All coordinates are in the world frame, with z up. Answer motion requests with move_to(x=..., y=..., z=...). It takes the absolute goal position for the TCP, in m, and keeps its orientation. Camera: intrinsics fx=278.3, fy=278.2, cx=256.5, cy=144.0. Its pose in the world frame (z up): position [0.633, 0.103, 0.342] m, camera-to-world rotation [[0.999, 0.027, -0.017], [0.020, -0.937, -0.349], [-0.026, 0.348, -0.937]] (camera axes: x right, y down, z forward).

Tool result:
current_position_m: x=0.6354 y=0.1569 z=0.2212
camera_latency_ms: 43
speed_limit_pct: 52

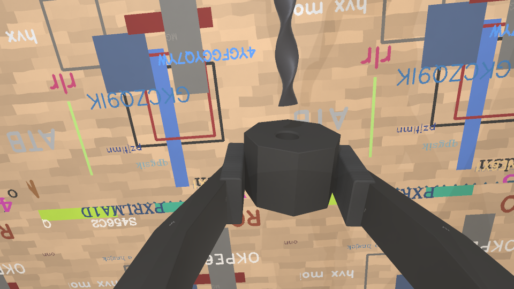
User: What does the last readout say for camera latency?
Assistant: 43 ms
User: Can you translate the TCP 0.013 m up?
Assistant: move_to(x=0.6354, y=0.1569, z=0.2342)
